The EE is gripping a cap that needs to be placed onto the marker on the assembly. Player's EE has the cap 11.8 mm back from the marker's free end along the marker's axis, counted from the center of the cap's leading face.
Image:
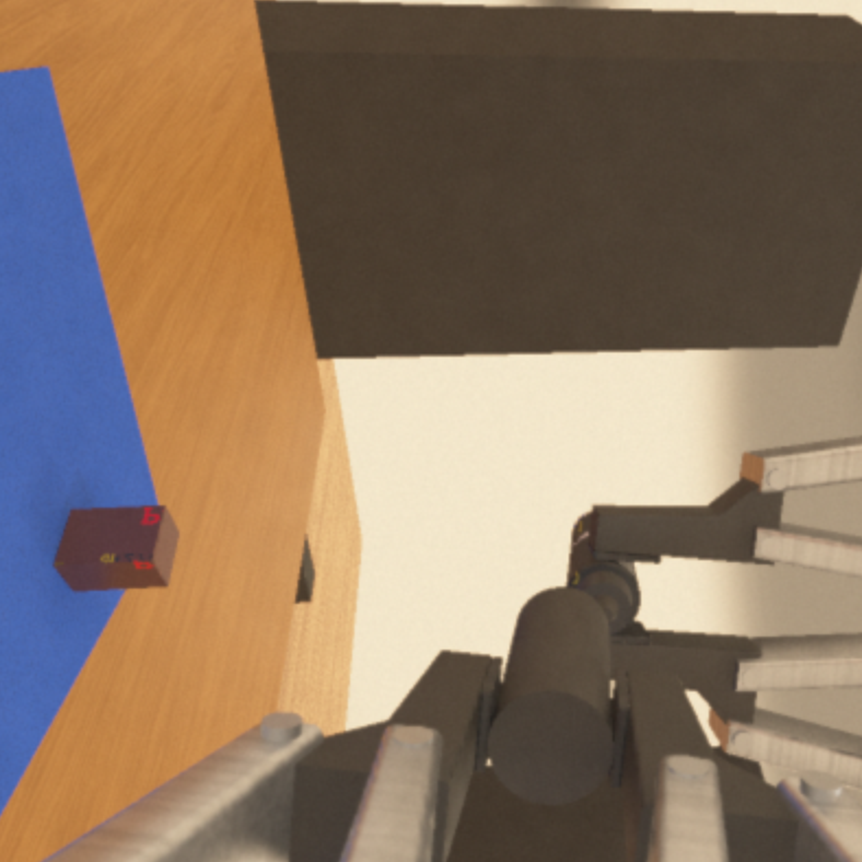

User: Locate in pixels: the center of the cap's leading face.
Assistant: [561, 630]
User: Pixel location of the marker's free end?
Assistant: [603, 616]
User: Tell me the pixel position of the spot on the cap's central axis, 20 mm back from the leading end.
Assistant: [557, 678]
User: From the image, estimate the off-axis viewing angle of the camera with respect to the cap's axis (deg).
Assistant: 23°
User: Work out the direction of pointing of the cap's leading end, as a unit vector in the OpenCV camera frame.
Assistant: [0.04, -0.21, 0.98]
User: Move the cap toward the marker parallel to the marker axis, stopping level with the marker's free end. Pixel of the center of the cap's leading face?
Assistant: [563, 612]
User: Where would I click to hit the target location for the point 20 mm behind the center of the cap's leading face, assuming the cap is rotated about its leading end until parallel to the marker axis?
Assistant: [557, 667]
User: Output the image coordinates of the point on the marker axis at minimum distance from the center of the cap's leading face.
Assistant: [604, 634]
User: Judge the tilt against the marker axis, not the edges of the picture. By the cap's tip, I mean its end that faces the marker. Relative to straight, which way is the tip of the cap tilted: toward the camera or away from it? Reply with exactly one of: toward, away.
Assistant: toward
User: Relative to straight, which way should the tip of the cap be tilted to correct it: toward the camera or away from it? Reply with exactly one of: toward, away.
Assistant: away
